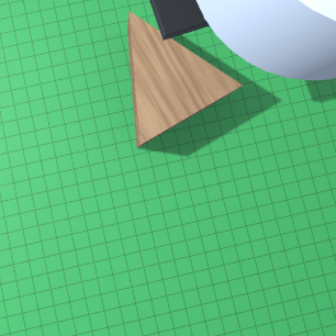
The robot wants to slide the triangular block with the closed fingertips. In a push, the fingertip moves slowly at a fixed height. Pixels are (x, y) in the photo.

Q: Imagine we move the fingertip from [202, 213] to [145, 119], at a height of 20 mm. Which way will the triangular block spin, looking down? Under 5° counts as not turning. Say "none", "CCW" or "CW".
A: CW
